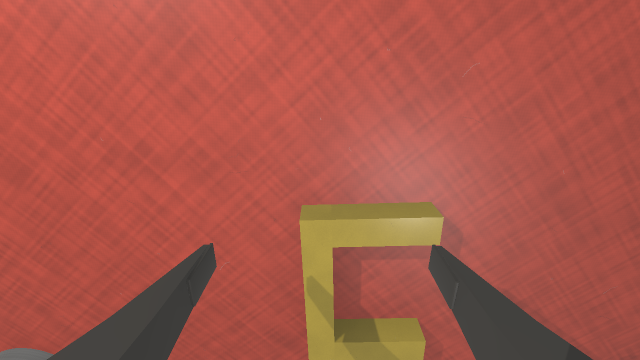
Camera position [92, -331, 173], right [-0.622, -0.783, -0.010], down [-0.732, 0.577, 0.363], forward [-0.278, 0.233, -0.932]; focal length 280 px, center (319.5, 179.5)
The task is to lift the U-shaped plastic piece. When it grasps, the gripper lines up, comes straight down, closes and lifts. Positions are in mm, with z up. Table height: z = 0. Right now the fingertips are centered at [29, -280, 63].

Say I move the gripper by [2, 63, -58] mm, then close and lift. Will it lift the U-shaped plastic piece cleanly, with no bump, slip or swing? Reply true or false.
false

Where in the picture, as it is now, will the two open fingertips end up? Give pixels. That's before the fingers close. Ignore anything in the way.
[180, 249] and [321, 250]

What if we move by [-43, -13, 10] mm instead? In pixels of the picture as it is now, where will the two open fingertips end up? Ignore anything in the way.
[292, 314] and [509, 316]

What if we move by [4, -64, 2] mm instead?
[316, 171] and [565, 172]
